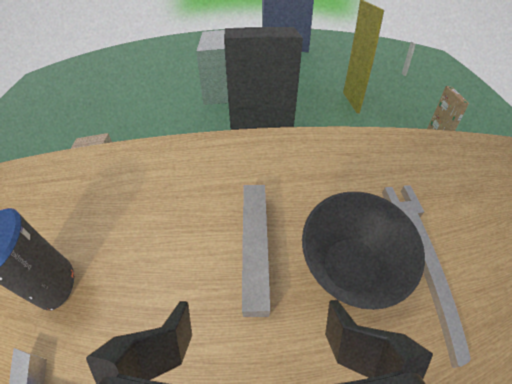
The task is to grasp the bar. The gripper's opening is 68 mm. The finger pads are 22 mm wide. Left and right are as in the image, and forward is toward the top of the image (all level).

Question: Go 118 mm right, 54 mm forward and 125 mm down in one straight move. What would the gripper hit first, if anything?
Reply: The bowl
